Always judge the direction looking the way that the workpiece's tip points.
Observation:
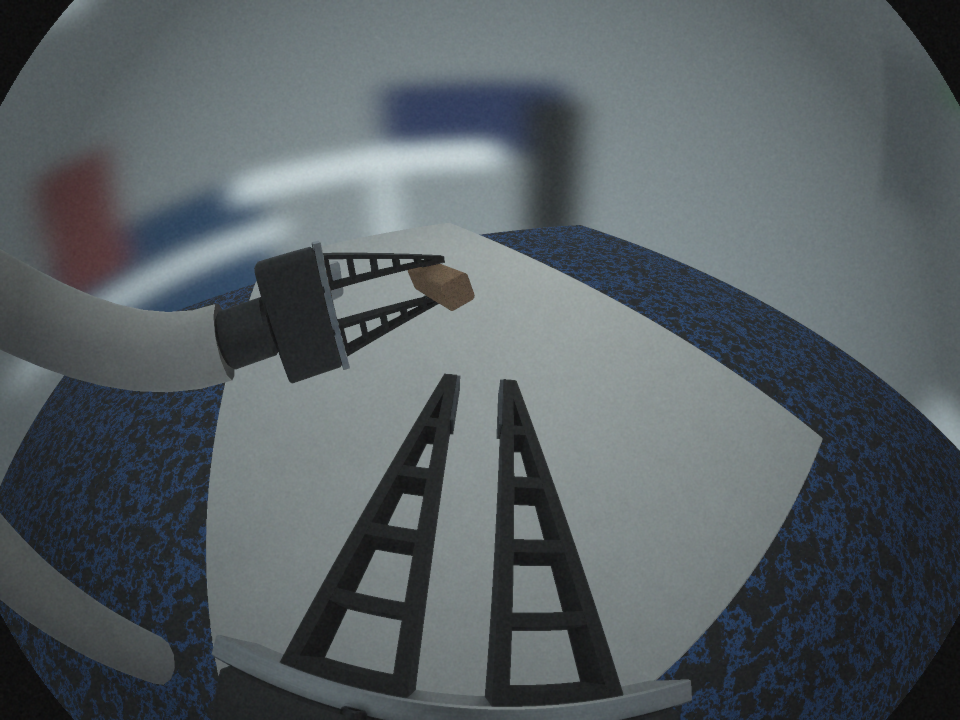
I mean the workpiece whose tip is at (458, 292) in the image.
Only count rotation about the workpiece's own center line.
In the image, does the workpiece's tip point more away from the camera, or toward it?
toward

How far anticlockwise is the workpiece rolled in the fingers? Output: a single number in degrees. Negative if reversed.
-15

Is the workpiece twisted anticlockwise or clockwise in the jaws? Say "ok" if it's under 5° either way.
clockwise
